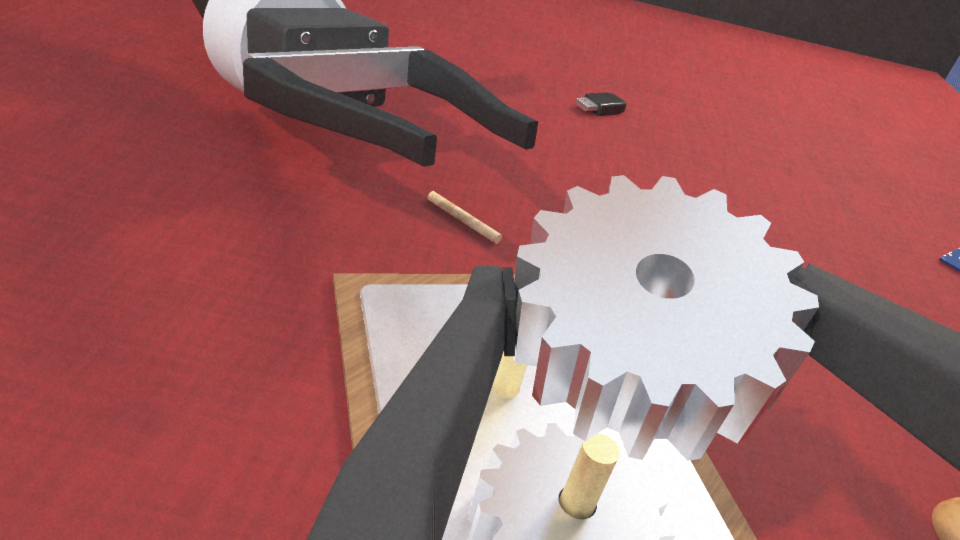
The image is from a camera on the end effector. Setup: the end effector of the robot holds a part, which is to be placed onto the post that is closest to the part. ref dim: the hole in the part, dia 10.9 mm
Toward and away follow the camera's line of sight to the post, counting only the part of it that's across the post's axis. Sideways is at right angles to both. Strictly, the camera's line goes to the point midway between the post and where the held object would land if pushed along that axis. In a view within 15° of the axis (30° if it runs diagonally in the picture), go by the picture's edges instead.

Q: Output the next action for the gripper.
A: Swing the part's top 16 degrees away from the camera, pivoting on its lower end. Shift the part 1.5 mm right and 9.0 mm away from the camera. Then guide it straight on.
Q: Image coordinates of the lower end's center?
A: x=642, y=337
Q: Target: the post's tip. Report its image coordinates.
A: x=601, y=448
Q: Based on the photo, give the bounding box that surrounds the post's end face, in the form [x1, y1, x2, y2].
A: [583, 433, 620, 463]
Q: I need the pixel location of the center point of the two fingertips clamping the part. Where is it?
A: x=640, y=294
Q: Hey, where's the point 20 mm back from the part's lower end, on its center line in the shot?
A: x=664, y=276
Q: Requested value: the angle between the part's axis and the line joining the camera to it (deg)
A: 37 degrees
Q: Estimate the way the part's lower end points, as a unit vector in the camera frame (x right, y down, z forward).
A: [-0.03, 0.64, 0.77]
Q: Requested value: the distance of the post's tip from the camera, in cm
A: 18.8 cm
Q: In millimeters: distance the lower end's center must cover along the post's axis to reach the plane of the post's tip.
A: 44.5 mm
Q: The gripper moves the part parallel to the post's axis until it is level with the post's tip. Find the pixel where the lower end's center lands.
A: x=585, y=469
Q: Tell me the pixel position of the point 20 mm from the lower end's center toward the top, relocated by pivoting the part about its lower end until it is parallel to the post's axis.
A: x=675, y=260
